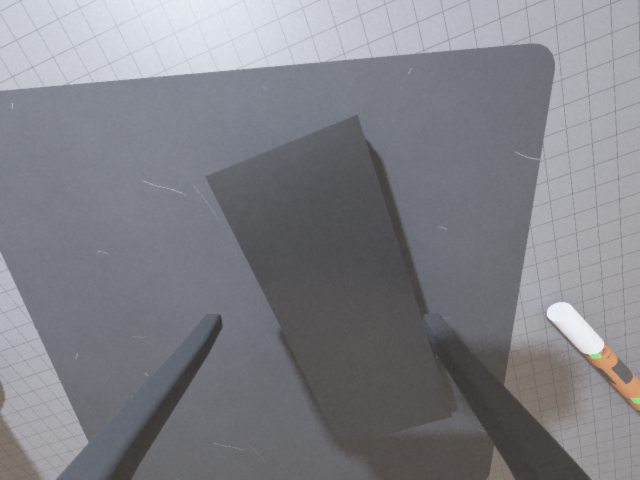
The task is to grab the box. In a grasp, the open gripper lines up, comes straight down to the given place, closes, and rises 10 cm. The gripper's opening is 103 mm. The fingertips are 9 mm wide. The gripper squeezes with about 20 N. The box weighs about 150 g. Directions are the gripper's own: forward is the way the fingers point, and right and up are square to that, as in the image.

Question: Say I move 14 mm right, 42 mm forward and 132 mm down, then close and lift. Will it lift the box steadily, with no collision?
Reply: No.

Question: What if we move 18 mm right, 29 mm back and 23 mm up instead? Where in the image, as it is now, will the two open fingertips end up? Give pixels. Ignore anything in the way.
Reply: (237, 316) and (498, 315)

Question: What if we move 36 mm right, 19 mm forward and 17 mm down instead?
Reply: (296, 327) and (470, 327)
